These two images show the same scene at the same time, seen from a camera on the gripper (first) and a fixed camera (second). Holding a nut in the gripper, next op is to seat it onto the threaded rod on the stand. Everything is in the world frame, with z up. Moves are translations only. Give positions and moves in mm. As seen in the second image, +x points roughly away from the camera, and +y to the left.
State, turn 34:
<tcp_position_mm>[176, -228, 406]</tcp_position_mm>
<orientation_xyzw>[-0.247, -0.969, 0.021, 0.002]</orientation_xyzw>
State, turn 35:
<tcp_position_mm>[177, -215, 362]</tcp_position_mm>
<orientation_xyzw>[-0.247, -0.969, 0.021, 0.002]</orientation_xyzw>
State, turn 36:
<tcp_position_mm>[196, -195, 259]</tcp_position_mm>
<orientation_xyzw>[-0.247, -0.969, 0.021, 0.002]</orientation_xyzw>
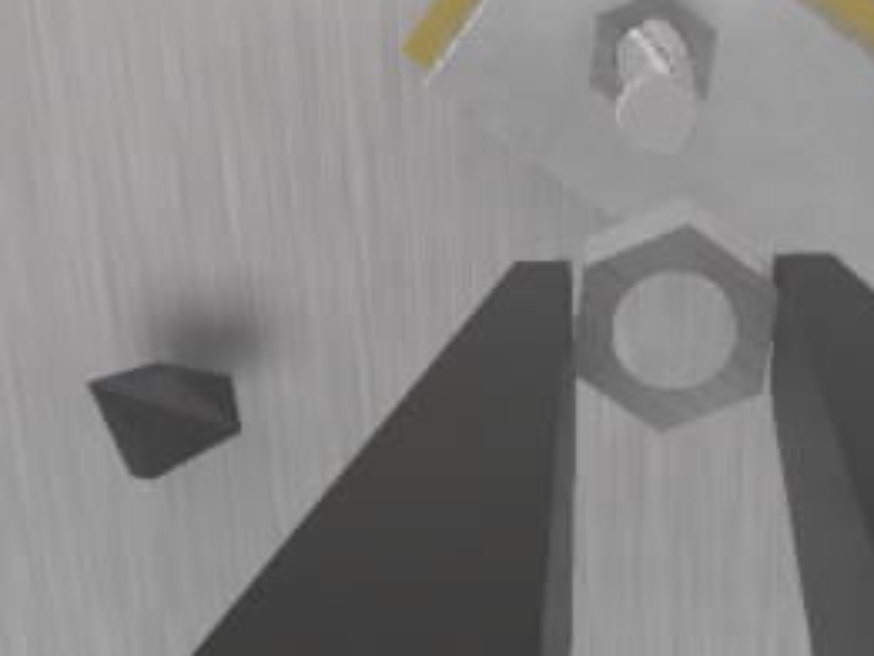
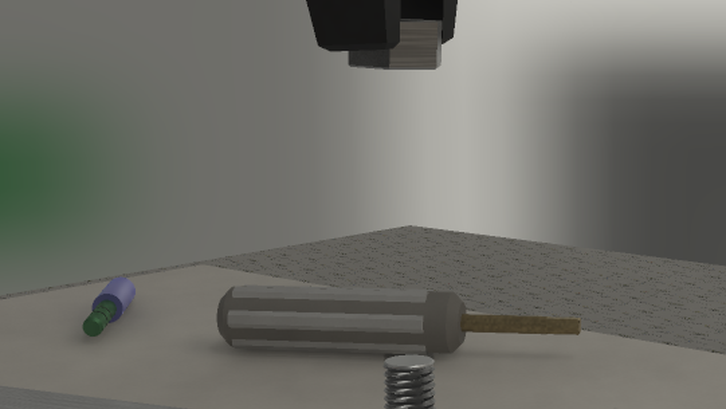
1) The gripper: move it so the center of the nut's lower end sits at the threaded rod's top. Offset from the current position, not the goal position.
[-1, -1, -44]
